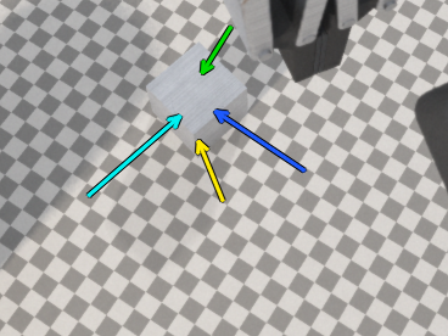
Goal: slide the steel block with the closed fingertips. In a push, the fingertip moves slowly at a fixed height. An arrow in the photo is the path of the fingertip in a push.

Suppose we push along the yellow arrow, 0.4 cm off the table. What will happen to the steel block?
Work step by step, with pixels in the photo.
The push goes from (222, 200) to (198, 141).
In the photo, it goes mostly up.
The center of mass is at (198, 100). Projected to the push's height, it's at (199, 109).
The push's line passes left of the center of mass.
Pushing up, left of the center of mass, turns it clockwise.
Answer: It slides, and turns clockwise by about 20° (seen from above).
